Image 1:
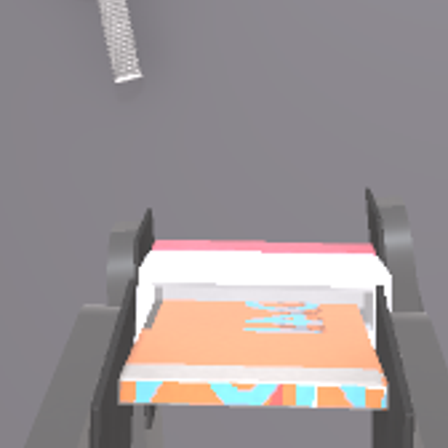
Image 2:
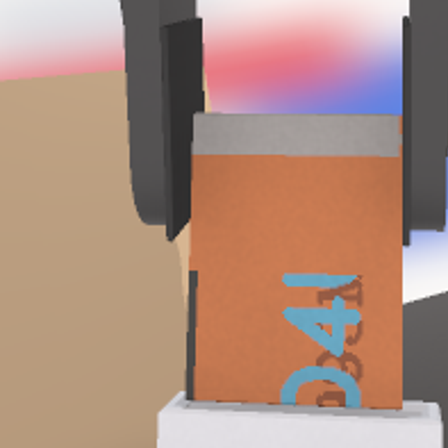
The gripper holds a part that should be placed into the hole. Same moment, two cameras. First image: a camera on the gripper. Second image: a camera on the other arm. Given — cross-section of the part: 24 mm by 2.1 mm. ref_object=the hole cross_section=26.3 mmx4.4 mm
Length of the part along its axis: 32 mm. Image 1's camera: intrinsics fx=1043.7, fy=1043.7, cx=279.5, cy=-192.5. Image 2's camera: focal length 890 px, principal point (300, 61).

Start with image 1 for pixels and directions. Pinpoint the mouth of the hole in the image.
(263, 310)
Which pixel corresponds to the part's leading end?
(255, 311)
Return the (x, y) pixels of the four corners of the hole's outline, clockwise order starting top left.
(154, 288), (373, 293), (373, 333), (152, 328)
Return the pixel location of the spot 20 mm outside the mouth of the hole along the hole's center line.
(263, 356)
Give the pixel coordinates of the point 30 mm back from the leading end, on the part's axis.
(253, 387)
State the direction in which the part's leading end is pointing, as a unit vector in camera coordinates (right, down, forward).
[-0.02, 0.24, 0.97]
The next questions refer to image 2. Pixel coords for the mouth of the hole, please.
(302, 405)
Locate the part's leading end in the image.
(293, 403)
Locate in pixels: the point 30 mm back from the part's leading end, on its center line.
(297, 131)
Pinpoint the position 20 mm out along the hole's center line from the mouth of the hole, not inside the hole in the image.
(304, 221)
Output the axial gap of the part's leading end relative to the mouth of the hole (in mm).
0.2 mm
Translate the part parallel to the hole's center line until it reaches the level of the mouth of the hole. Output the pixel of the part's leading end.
(293, 404)
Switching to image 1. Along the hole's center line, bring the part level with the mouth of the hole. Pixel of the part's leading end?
(255, 310)
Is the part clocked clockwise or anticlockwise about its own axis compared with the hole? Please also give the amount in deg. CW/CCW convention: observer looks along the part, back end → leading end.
0 degrees
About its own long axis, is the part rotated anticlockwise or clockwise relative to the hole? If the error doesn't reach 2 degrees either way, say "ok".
ok
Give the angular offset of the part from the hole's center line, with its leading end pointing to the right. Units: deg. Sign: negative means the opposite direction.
0
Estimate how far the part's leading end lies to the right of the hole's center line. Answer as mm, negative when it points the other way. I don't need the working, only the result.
-1.0
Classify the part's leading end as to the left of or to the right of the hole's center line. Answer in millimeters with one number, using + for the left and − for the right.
+1.0
